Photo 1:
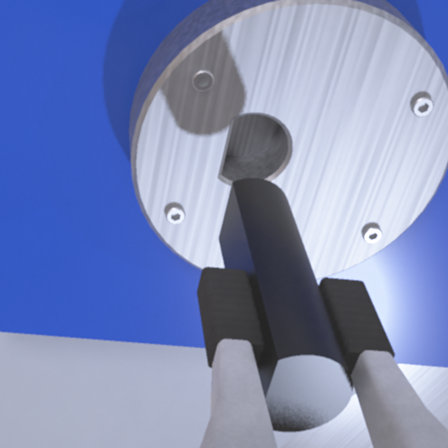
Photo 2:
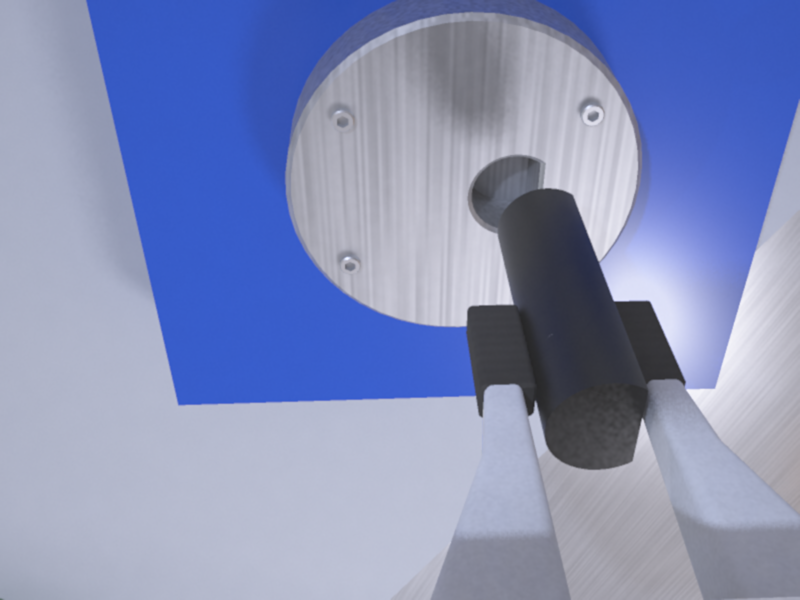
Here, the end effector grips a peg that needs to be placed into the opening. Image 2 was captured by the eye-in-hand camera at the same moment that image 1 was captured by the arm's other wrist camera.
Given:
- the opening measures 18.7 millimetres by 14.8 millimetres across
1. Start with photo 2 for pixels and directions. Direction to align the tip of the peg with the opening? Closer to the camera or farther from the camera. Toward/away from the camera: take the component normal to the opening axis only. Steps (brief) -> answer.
Photo 2: leading end at (542, 228), opening at (513, 196)
Photo 1: leading end at (248, 213), opening at (250, 151)
Let g be the gap along the axis, d the offset away from photo 2's camera, and s the offset to the right in photo 2
s ≈ 3.9 mm
In photo 2 it looks 7.7 mm out along the axis: 0.53 g + 0.85 d - 0.02 s = 7.7
In photo 1 it looks 12.8 mm out along the axis: 0.5 g - 0.85 d - 0.14 s = 12.8
Solving: g = 20.5 mm, d = -3.6 mm
Final answer: farther
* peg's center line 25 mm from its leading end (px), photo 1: (267, 282)
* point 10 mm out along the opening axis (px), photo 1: (256, 172)
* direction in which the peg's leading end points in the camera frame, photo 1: [-0.04, -0.61, 0.80]
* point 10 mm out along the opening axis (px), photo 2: (520, 220)
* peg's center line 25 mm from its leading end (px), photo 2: (566, 304)
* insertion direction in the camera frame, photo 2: [-0.04, -0.61, 0.80]
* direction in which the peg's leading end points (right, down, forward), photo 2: [-0.04, -0.61, 0.80]
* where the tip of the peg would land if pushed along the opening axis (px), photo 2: (527, 177)
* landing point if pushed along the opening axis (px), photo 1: (235, 167)
